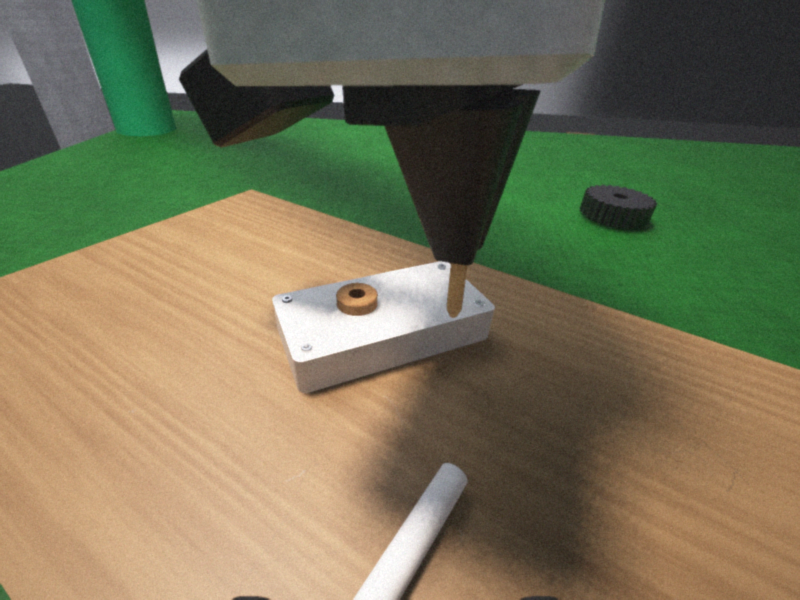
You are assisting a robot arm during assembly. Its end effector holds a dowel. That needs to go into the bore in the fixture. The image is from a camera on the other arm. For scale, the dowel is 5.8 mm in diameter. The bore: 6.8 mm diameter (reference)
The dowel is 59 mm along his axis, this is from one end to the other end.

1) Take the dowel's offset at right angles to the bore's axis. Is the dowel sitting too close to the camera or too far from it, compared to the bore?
Too close
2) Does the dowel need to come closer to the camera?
No.
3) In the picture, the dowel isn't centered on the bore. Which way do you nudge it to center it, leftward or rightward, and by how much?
Leftward, 37.9 mm
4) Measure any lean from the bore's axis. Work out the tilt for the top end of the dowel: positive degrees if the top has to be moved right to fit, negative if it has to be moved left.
+2°
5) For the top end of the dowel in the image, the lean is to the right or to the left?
left
